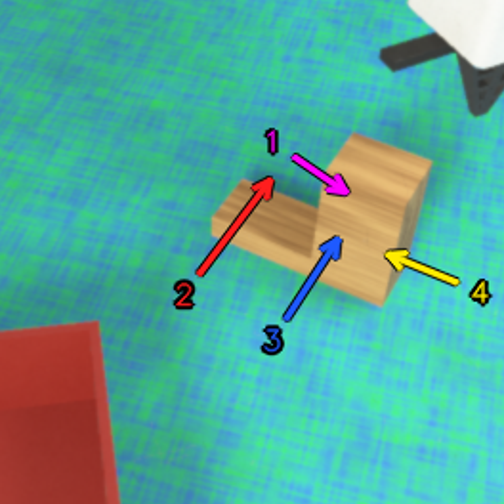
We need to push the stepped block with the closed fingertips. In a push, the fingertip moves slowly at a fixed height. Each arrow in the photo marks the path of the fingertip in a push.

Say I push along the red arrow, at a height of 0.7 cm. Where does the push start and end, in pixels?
From (200, 273) to (270, 180)

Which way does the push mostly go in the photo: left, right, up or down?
up

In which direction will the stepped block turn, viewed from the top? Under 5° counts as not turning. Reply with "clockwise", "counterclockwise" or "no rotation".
clockwise
